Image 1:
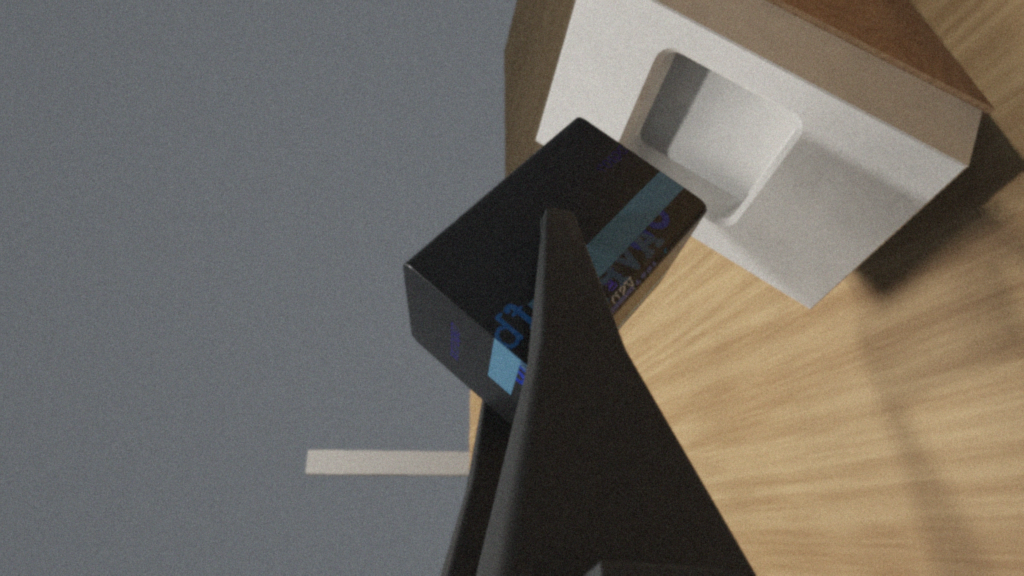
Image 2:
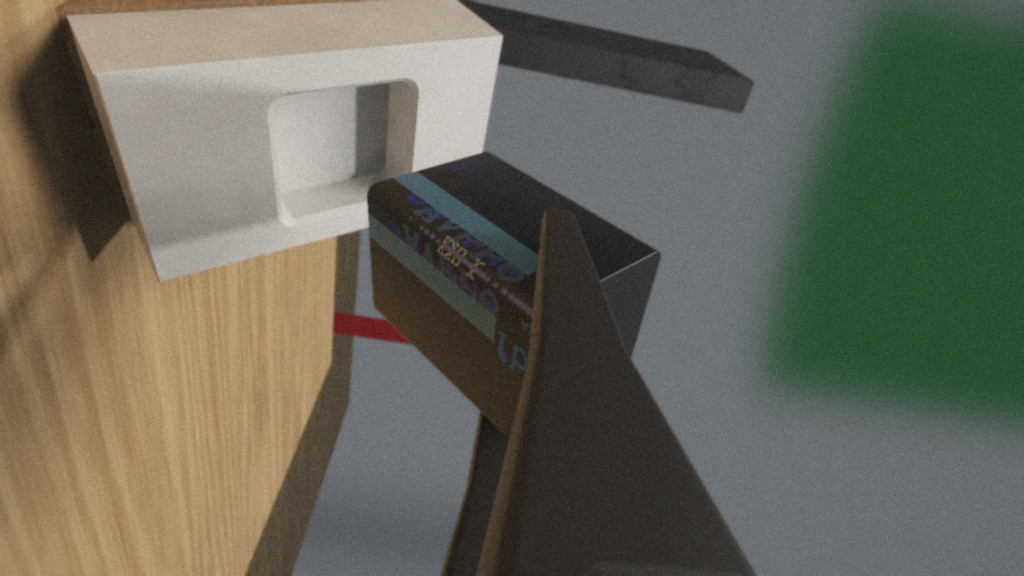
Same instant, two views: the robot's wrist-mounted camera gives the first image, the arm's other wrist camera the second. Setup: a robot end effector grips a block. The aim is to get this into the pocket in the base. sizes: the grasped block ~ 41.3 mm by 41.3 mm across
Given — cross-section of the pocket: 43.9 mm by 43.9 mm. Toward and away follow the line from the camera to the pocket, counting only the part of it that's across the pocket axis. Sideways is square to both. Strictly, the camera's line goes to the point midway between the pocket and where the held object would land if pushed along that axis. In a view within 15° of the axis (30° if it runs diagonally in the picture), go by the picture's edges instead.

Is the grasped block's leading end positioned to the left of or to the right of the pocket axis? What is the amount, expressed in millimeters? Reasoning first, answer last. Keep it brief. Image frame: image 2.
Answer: Leading end at (433, 231), pocket at (348, 154)
Gap along the axis ≈ 43.4 mm
Pushed straight in, it lands at (366, 151)
Its miss has a component of 15.5 px right
Scale that way ≈ 3.1 px/mm
Offset = 15.5 / 3.1 = 5.0 mm
Answer: Right, 5.0 mm
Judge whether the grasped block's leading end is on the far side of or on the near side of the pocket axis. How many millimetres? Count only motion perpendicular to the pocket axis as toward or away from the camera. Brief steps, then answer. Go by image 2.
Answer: Image 2: leading end at (433, 231), pocket at (348, 154)
Image 1: leading end at (619, 206), pocket at (698, 143)
Let g be the gap along the axis, d the offset away from image 2's camera, and s the offset to the right in image 2
s ≈ 5.0 mm
In image 2 it looks 30.5 mm out along the axis: 0.65 g + 0.76 d - 0.01 s = 30.5
In image 1 it looks 25.2 mm out along the axis: 0.57 g - 0.62 d + 0.54 s = 25.2
Solving: g = 43.1 mm, d = 3.3 mm
Answer: Far side, 3.3 mm
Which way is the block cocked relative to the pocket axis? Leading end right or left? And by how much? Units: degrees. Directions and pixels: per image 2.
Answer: Left, 9 degrees
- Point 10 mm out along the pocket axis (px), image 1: (685, 159)
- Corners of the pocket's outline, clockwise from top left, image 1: (665, 49), (801, 123), (726, 225), (616, 159)
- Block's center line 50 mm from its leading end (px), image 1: (500, 326)
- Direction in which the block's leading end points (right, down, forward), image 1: [0.65, -0.64, 0.41]
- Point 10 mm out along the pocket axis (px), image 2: (362, 172)
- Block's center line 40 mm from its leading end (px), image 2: (526, 302)
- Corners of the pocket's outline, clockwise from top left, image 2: (273, 100), (414, 82), (405, 195), (285, 224)
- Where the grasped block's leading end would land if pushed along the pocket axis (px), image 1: (681, 134)
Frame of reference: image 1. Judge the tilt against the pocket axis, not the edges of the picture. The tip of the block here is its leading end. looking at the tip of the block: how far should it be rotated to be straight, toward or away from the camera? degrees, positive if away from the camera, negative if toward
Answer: +10°
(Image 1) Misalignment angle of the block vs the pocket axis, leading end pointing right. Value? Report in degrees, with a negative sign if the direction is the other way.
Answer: +4
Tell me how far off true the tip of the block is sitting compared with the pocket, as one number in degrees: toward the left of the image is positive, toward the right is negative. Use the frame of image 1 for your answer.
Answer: -4°
